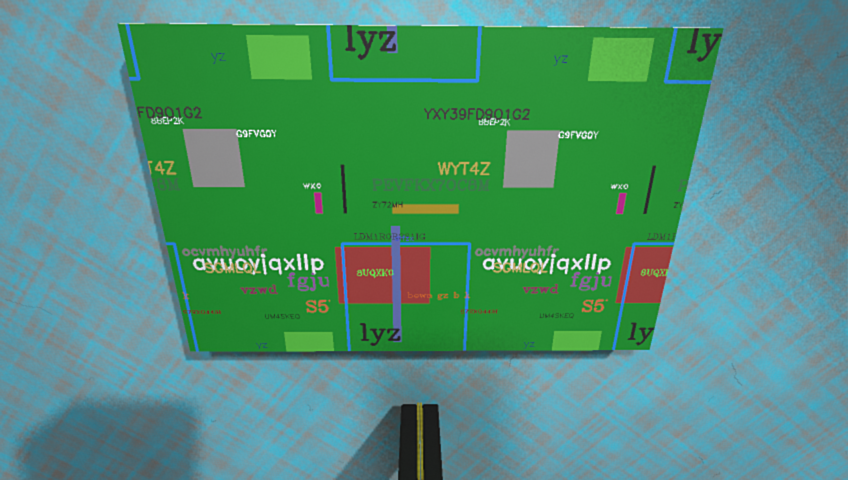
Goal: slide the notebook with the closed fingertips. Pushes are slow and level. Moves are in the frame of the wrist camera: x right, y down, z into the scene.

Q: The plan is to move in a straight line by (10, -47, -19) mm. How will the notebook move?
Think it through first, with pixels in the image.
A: The push goes from (419, 417) to (456, 275).
In the image, it goes mostly up.
The center of mass is at (422, 203).
The push's line passes right of the center of mass.
Pushing up, right of the center of mass, turns it counterclockwise.
Answer: It slides, and turns counterclockwise by about 5° (seen from above).

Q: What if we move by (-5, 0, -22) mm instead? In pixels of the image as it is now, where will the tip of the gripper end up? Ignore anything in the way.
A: (401, 447)
